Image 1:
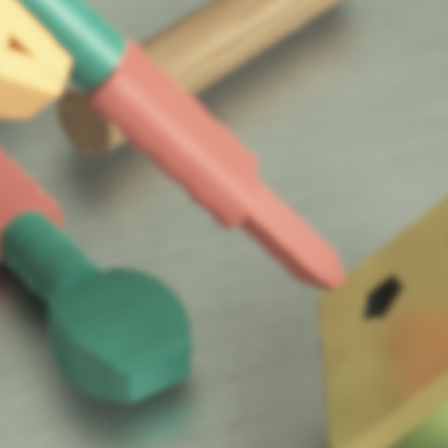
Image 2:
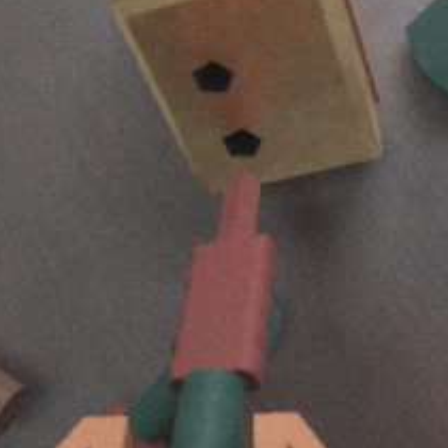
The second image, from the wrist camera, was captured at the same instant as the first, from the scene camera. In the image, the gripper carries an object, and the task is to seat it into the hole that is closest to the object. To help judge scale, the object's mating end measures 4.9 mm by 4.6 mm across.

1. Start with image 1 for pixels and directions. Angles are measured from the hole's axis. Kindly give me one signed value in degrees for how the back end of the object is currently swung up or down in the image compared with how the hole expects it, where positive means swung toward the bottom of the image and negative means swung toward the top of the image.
-2°
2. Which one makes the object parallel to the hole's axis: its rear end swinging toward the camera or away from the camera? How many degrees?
Toward, 5 degrees
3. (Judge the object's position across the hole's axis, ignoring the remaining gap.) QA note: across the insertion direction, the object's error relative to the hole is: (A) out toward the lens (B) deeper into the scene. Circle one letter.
B
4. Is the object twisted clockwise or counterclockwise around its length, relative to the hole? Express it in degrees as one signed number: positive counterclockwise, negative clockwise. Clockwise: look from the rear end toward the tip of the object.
+5
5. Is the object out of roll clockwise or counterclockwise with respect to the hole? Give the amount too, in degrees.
Counterclockwise, 5 degrees
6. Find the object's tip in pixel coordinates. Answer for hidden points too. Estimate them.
(336, 282)
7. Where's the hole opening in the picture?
(382, 298)
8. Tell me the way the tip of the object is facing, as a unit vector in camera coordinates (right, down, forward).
[0.71, 0.68, 0.20]
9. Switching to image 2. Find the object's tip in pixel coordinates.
(245, 175)
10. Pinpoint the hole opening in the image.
(242, 144)
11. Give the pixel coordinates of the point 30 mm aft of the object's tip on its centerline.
(218, 358)
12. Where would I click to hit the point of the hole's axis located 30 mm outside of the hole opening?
(237, 311)
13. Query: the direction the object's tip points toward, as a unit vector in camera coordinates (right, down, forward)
[0.11, -0.65, 0.76]
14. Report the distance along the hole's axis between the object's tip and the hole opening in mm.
5 mm
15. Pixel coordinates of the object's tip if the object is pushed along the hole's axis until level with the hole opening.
(246, 153)
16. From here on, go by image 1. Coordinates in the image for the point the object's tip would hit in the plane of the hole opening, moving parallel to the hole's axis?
(368, 308)
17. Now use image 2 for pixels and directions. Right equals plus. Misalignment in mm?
1 mm
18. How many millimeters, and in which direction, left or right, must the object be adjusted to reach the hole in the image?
1 mm, left
